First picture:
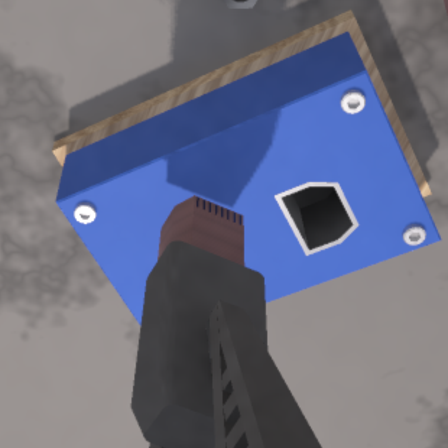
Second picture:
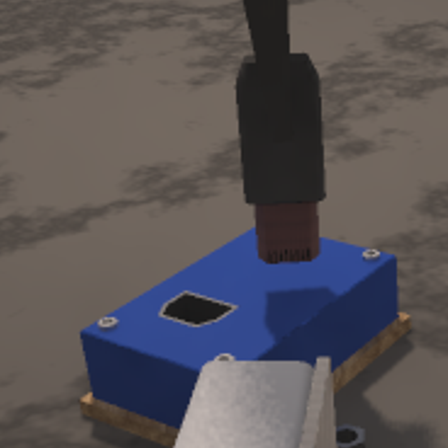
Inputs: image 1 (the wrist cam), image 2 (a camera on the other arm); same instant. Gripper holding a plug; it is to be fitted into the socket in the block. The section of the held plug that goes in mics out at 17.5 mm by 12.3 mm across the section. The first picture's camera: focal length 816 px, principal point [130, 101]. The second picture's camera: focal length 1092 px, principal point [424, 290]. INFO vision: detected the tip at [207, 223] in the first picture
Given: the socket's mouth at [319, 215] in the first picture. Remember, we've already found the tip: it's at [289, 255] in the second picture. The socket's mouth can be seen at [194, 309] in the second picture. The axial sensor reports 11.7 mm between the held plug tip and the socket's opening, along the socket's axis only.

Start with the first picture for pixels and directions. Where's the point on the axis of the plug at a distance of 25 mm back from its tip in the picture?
[203, 303]

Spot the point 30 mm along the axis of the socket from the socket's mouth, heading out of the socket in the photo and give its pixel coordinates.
[341, 300]

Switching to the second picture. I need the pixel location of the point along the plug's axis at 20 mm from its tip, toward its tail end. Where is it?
[284, 187]

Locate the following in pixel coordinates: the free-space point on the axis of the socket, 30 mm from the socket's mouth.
[180, 212]

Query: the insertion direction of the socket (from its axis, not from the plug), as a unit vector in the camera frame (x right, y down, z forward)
[0.03, 0.88, 0.48]

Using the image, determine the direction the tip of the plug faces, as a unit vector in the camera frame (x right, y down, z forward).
[0.01, 0.92, 0.40]

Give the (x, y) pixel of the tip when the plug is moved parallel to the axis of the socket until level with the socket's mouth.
[292, 291]

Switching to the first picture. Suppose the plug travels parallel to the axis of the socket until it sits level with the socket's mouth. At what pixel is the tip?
[205, 193]

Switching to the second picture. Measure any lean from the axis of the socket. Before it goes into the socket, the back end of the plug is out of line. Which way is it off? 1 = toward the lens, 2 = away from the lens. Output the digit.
2

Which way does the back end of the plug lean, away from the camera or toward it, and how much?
Away from the camera, 5 degrees.

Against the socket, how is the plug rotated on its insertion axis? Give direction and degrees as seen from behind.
Anticlockwise 38°

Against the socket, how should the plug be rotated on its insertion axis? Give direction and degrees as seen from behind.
Clockwise 38°

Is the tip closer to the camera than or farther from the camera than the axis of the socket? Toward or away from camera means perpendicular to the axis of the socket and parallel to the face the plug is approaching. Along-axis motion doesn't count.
Farther

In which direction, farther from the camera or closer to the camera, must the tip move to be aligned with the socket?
Closer

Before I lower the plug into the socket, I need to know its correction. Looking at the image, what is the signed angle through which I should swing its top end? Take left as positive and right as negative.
2°
